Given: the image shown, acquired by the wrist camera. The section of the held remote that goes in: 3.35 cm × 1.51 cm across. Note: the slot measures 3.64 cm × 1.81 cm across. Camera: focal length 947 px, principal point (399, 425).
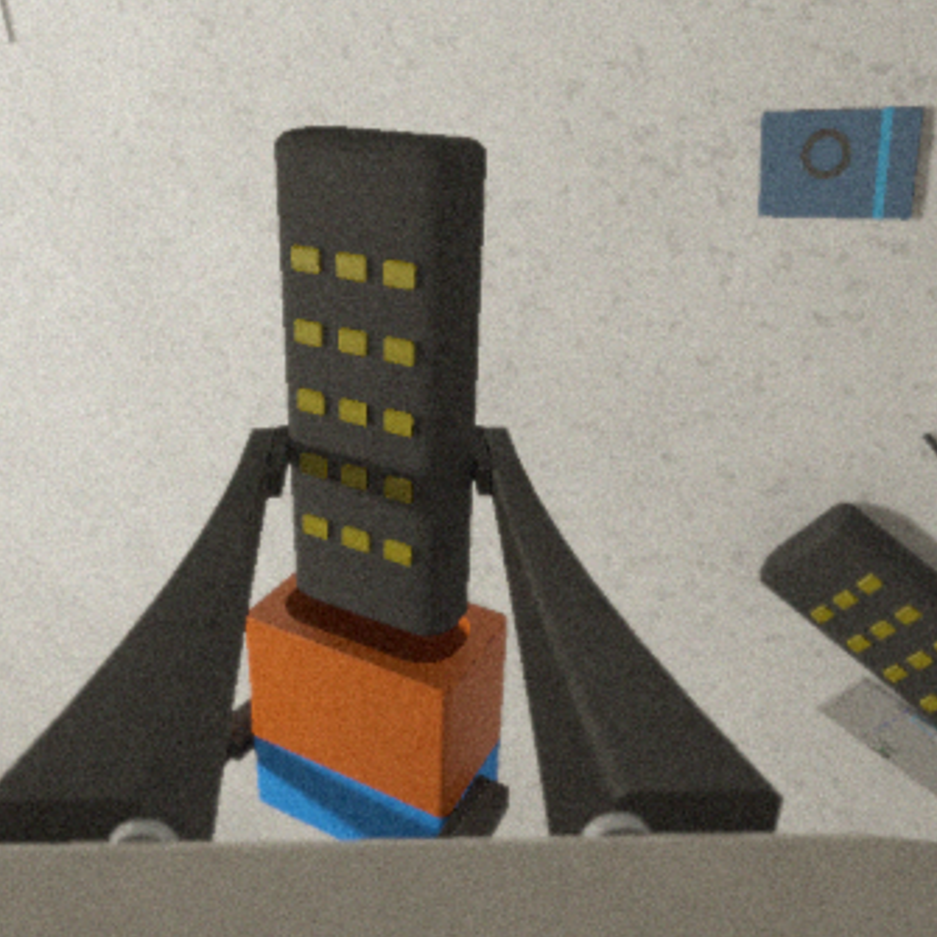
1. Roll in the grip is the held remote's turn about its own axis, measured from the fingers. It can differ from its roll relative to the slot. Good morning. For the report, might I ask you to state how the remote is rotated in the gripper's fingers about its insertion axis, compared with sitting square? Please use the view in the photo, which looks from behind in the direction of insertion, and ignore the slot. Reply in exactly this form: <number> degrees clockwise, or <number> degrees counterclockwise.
31 degrees clockwise
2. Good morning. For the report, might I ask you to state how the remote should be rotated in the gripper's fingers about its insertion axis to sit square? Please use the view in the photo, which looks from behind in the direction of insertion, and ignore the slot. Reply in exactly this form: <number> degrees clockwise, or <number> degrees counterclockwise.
31 degrees counterclockwise
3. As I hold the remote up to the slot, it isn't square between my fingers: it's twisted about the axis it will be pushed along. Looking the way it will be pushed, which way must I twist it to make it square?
Counterclockwise
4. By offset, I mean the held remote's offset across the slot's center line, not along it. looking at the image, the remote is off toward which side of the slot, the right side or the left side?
the right side
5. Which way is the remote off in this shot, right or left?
It's off to the right.
